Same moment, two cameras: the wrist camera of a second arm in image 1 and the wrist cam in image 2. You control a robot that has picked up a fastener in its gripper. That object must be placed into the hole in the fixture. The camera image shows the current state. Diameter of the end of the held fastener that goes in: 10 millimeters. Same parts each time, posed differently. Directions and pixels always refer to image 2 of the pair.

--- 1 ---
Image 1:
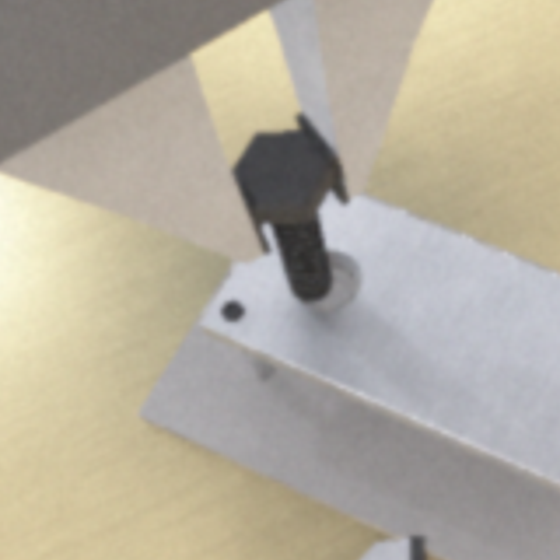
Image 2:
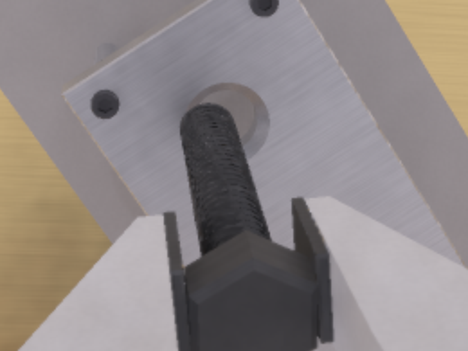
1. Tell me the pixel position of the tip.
[207, 127]
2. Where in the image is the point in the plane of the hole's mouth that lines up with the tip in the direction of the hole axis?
[206, 123]

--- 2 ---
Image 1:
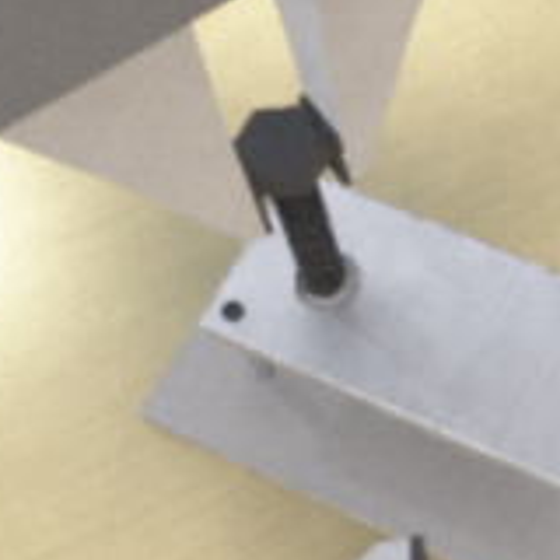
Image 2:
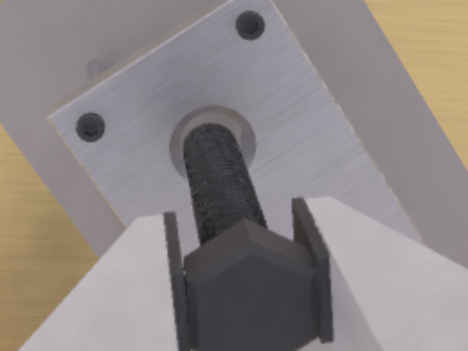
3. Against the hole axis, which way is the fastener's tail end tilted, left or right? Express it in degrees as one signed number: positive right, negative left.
0
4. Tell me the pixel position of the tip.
[210, 148]
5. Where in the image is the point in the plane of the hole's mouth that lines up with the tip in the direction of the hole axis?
[209, 146]

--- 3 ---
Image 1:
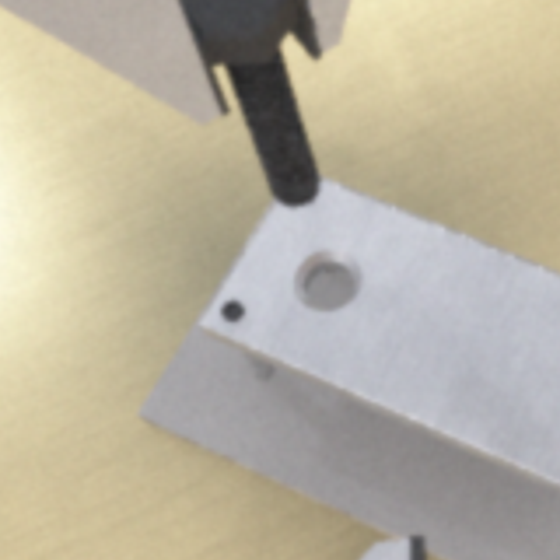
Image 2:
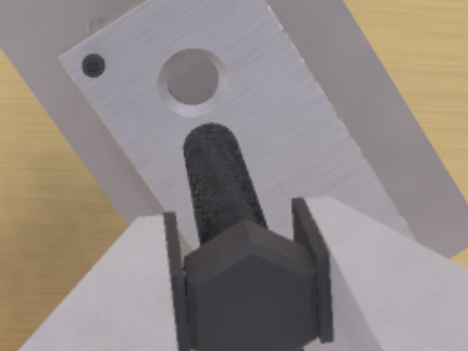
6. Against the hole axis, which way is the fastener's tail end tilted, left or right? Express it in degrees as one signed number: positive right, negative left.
0
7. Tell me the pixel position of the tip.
[210, 148]
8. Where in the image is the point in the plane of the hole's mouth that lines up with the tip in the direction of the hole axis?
[193, 82]

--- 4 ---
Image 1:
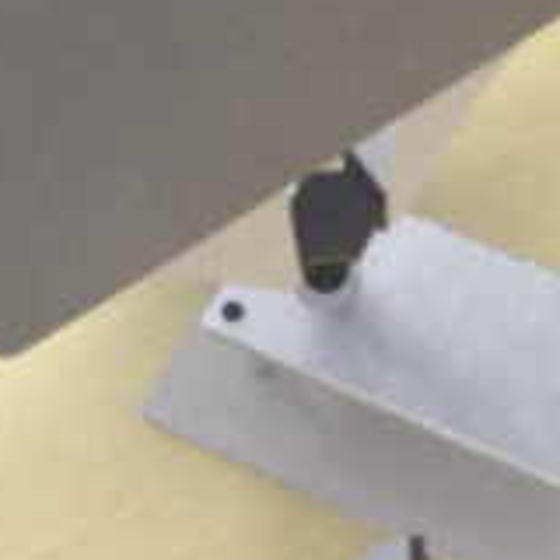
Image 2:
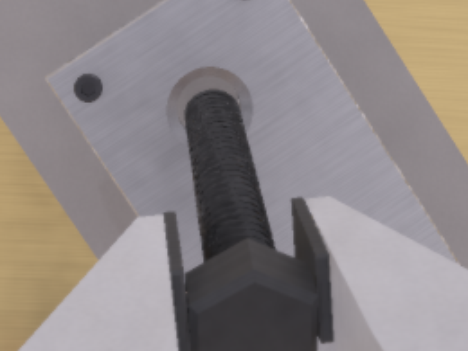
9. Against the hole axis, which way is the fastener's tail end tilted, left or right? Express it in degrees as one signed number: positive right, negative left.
1
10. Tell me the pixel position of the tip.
[212, 113]
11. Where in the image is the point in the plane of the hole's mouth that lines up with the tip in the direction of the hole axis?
[210, 109]
